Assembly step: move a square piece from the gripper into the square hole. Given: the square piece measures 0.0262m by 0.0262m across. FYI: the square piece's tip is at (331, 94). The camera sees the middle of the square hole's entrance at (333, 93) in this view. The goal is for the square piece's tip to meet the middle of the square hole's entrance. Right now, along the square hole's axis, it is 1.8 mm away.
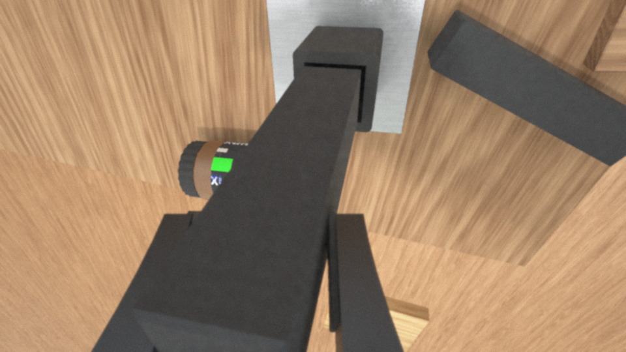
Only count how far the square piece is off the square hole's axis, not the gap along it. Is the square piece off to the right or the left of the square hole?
It's off to the left.

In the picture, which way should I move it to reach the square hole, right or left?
right

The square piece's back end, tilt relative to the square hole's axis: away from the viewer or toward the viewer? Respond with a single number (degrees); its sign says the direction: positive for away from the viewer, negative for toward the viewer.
0

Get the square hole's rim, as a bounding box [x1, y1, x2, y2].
[303, 62, 366, 122]

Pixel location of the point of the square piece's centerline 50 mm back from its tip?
(307, 152)

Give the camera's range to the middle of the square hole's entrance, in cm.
15.6 cm

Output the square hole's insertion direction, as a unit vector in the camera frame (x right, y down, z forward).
[0.21, -0.60, 0.77]

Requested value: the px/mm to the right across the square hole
2.1

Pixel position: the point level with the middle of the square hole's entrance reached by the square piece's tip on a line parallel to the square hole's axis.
(331, 93)
